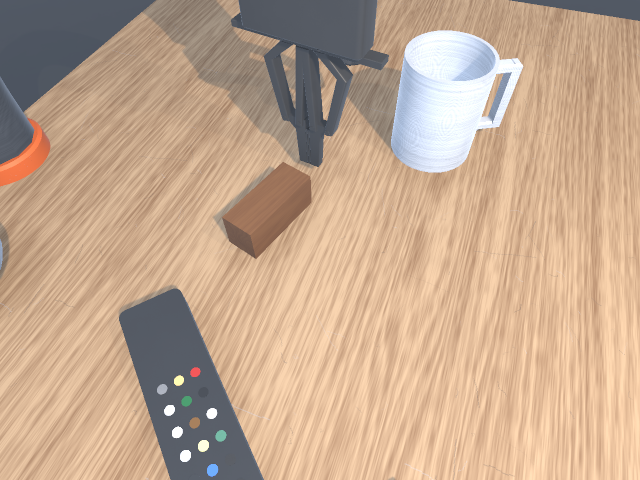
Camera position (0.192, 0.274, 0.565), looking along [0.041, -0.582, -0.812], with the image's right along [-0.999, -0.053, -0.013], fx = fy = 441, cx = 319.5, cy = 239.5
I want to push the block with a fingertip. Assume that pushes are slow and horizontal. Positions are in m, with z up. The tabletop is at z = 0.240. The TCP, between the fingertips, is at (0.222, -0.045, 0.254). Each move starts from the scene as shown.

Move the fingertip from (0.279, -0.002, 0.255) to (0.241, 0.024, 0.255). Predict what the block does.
It slides, and turns clockwise by about 40° (seen from above).

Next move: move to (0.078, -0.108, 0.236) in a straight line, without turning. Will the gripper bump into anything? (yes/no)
yes

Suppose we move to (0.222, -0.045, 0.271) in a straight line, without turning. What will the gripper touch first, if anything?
Nothing

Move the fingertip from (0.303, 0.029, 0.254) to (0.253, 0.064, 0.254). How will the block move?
It slides, and turns counterclockwise by about 50° (seen from above).

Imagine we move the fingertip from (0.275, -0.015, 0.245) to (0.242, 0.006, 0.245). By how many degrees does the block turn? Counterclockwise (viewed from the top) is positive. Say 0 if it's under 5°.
-37

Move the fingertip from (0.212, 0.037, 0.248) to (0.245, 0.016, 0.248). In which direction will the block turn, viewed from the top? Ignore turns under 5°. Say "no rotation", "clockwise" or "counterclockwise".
counterclockwise
